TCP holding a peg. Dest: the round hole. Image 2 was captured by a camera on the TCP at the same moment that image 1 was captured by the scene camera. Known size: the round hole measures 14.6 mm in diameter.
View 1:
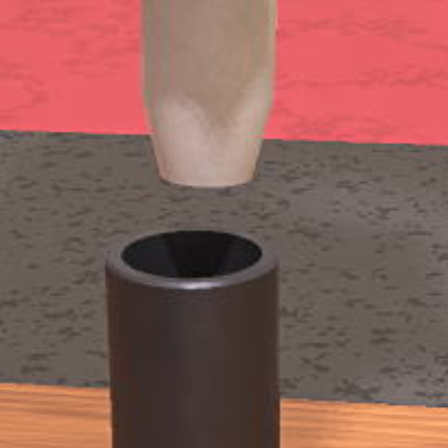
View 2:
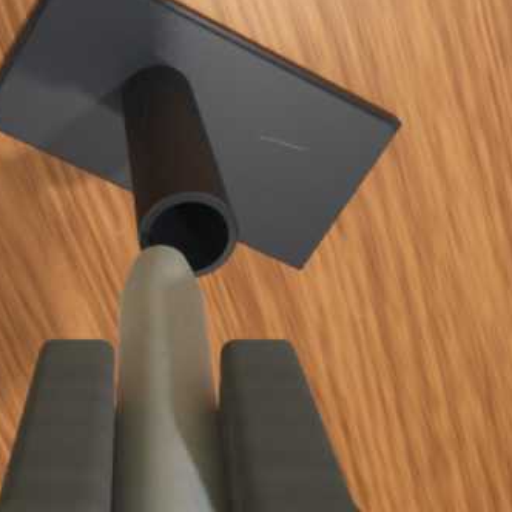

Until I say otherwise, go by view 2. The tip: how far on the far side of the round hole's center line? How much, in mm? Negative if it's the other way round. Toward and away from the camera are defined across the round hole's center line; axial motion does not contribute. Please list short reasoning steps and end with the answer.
View 2: tip at (160, 269), round hole at (188, 237)
View 1: tip at (206, 175), round hole at (191, 253)
Let g be the gap along the axis, d the offset away from view 2's camera, and s the offset to the right in view 2
s ≈ -5.9 mm
In view 2 it looks 3.9 mm out along the axis: 0.59 g + 0.81 d + 0.03 s = 3.9
In view 1 it looks 8.0 mm out along the axis: 0.94 g + 0.11 d - 0.32 s = 8.0
Solving: g = 6.5 mm, d = 0.3 mm
Answer: 0.3
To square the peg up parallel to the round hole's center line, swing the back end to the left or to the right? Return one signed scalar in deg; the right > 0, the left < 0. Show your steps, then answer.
Tip at (160, 269)
30 mm back along its center line: (166, 420)
If it were straight, that would be at (183, 419)
The difference has a component of 16.7 px to the left
At about 7.61 px/mm, that's 16.7 / 7.61 = 2.2 mm
Its back end leans asin(2.2 / 30) = 4° that way, so its tip points to the right
Answer: 4
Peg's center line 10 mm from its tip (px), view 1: (207, 79)
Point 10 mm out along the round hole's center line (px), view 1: (189, 159)
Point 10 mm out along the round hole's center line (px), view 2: (197, 274)
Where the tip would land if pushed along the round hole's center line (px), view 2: (156, 245)
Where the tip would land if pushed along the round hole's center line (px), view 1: (207, 235)
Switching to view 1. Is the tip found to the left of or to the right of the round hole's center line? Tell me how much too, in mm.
1.7 mm right
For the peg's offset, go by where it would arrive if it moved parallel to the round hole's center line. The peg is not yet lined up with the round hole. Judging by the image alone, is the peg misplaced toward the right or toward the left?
Toward the right
